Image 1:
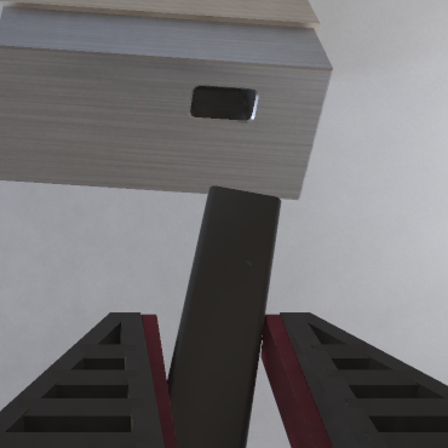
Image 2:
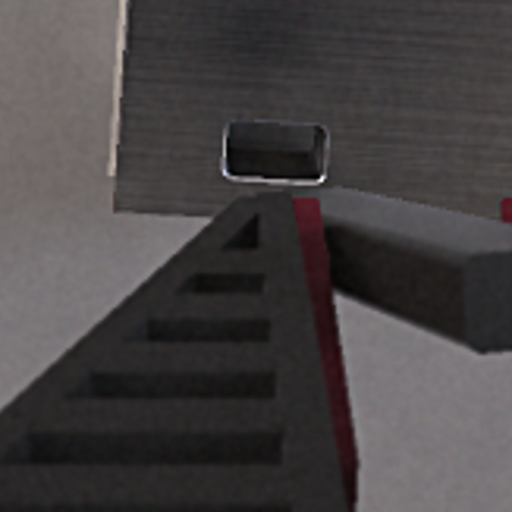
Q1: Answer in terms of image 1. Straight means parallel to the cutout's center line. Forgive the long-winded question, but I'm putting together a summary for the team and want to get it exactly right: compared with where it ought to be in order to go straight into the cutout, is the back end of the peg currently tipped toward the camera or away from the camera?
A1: Away
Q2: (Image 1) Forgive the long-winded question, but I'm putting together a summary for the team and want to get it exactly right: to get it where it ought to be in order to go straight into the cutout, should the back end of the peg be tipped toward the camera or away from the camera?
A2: Toward
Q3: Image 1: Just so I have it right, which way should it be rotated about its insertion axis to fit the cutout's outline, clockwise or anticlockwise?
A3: Clockwise
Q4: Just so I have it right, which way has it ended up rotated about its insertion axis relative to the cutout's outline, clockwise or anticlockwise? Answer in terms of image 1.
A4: Anticlockwise
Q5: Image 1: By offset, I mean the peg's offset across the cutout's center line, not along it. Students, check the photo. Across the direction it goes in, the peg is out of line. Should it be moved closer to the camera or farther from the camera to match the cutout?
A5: Closer
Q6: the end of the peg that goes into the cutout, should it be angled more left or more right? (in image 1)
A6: left
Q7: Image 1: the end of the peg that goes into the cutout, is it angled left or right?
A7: right
